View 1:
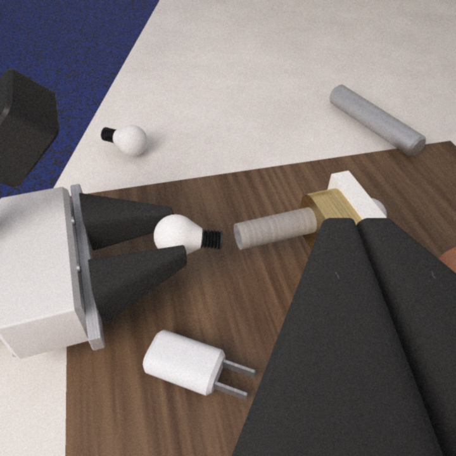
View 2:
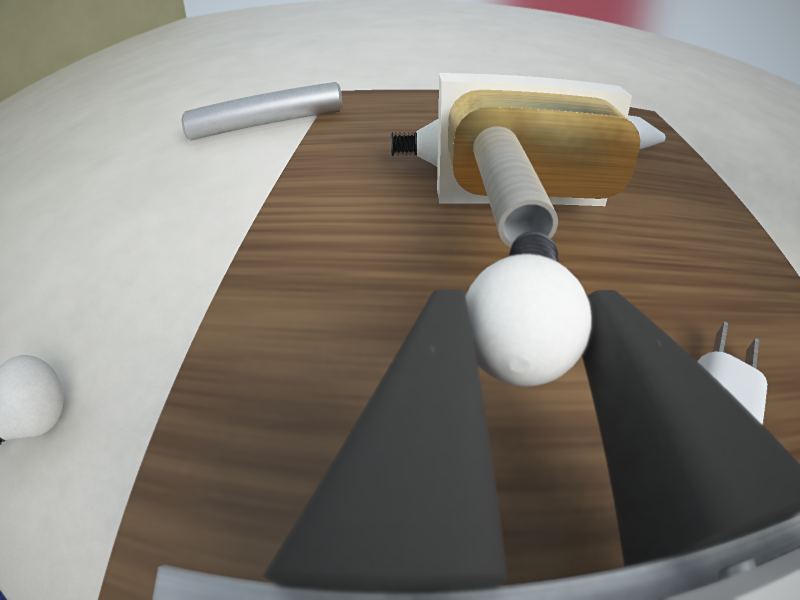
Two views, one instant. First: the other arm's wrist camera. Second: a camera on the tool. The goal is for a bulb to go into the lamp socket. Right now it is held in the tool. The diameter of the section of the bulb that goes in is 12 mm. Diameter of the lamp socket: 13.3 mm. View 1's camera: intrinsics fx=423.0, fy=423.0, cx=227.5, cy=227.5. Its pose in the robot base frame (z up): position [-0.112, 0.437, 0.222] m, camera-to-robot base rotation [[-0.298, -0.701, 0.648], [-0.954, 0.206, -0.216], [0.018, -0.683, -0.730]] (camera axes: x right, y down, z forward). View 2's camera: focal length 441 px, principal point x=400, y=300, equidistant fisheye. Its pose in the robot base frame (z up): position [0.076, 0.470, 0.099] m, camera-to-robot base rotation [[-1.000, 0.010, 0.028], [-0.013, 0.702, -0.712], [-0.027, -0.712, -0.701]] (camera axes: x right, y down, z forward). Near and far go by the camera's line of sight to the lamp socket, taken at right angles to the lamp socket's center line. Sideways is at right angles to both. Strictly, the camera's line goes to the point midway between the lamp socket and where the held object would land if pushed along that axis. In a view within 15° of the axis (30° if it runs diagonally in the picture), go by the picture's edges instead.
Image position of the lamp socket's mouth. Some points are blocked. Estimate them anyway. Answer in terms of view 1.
x=237, y=236
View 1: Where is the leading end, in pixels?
x=221, y=240
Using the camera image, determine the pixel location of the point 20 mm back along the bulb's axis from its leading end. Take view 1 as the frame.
x=187, y=237
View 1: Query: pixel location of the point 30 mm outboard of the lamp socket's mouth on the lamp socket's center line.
x=188, y=248
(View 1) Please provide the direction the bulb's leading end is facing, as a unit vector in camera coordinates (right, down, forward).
[0.99, 0.10, 0.11]
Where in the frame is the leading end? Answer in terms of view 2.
x=534, y=252
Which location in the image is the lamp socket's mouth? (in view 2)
x=528, y=226
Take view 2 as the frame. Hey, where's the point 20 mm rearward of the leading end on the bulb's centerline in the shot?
x=528, y=299
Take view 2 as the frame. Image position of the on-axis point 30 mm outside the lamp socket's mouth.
x=558, y=309
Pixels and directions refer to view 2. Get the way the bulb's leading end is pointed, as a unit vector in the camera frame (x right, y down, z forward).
[0.30, -0.57, 0.76]
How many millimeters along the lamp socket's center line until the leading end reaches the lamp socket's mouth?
10 mm
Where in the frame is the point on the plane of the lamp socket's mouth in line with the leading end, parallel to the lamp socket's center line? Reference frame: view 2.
x=525, y=227
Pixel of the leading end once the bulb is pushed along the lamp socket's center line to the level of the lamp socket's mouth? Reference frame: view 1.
x=237, y=236
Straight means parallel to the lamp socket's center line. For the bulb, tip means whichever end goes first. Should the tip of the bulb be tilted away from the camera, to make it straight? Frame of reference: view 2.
No
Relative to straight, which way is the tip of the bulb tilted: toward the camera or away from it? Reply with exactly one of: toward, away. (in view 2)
away
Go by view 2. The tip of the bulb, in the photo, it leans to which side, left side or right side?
right
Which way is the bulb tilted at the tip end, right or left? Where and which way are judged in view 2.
Right
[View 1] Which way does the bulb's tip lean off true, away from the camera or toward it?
Toward
